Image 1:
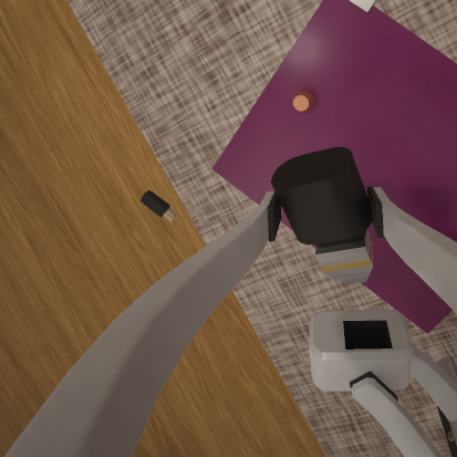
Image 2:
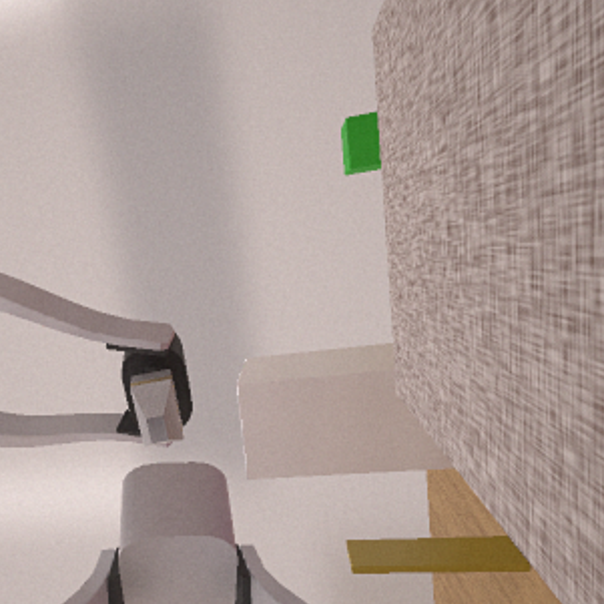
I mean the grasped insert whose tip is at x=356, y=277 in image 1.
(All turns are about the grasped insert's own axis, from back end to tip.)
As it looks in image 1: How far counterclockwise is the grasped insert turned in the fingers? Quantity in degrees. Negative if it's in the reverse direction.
-8.6
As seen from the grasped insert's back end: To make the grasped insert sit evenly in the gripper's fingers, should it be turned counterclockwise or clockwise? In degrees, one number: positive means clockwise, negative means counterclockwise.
-8.6
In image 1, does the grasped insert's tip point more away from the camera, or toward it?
Away
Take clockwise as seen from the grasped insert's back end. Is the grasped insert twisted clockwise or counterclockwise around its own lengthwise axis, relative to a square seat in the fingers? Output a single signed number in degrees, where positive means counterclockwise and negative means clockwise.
-8.6
